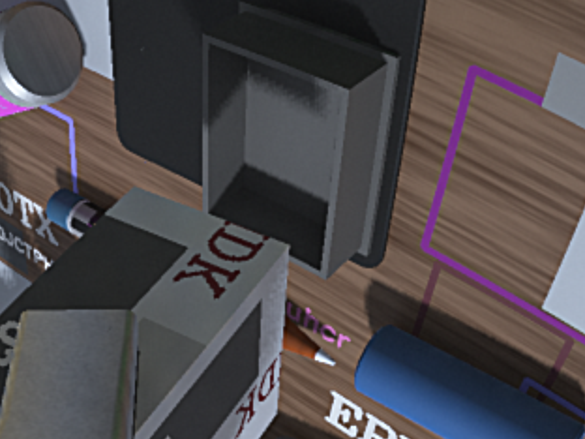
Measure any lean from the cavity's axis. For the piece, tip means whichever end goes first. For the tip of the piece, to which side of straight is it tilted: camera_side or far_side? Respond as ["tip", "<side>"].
["tip", "far_side"]
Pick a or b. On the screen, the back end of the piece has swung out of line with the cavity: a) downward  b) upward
a
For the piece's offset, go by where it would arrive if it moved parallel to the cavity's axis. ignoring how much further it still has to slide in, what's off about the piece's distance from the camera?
it's too close
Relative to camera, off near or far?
Near
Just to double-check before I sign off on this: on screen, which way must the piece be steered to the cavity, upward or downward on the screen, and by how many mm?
Upward, 16.7 mm
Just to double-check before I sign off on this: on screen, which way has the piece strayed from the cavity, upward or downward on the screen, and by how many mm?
Downward, 16.7 mm
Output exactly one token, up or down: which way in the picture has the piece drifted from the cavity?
down
